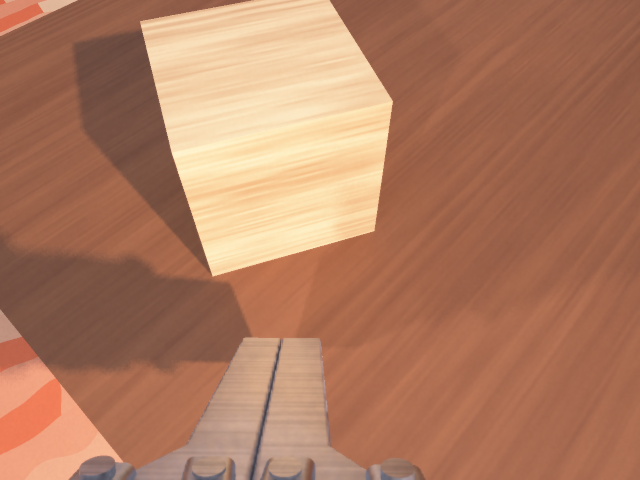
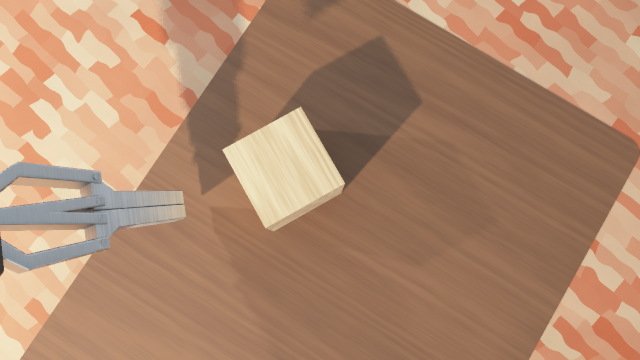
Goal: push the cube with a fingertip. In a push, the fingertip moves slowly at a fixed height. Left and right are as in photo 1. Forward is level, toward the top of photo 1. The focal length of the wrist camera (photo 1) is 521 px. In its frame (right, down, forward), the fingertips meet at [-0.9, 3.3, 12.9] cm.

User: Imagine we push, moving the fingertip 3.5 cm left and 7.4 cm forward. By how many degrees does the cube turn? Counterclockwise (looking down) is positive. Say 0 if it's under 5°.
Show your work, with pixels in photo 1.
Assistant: The push goes from [281, 373] to [183, 156].
In photo 1, it goes mostly up.
The center of mass is at [266, 134]. Projected to the push's height, it's at [267, 144].
The push's line passes left of the center of mass.
Pushing up, left of the center of mass, turns it clockwise.
Answer: -44
